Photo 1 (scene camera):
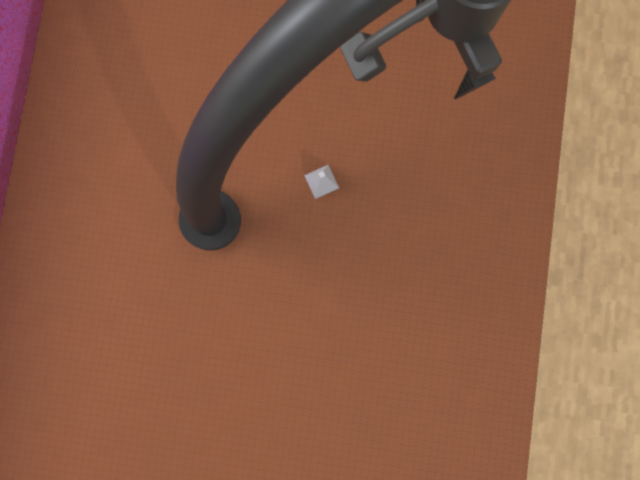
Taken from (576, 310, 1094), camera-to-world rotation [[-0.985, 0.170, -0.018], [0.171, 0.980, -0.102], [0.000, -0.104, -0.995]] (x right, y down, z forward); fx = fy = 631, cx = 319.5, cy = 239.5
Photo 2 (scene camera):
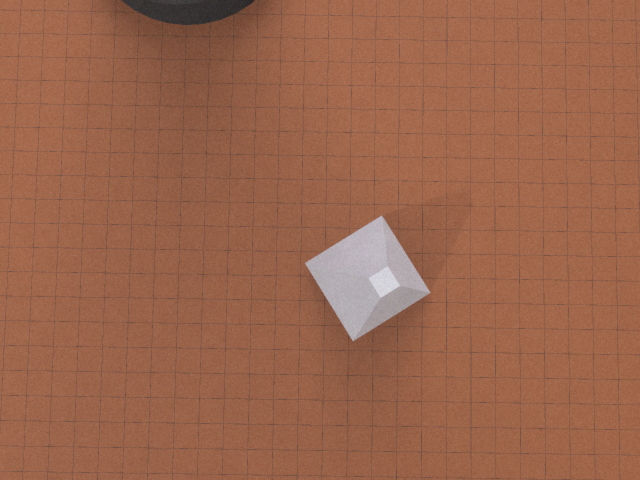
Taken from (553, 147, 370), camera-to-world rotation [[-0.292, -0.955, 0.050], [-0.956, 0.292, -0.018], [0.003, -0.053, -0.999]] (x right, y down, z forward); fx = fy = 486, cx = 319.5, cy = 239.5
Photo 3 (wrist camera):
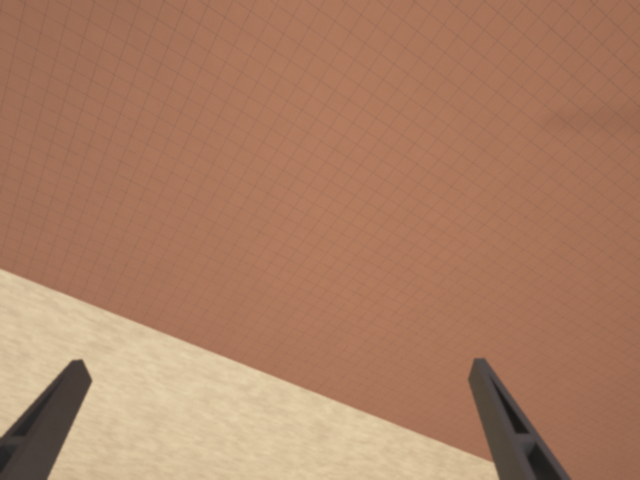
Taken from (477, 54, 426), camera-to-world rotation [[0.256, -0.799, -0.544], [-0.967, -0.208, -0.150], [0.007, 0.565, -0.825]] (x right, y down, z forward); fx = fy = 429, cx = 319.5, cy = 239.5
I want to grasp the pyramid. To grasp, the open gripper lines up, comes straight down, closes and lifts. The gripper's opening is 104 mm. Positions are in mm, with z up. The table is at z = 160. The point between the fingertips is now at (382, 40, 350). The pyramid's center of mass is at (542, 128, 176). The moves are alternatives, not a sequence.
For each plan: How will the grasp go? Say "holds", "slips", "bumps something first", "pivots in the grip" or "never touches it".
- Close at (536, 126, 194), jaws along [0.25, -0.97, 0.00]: holds
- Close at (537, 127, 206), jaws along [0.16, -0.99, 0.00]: holds
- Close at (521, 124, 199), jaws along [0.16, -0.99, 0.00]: never touches it
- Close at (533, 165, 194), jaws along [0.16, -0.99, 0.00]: holds
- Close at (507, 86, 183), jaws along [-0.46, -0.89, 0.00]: bumps something first
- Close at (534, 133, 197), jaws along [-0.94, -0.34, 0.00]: holds
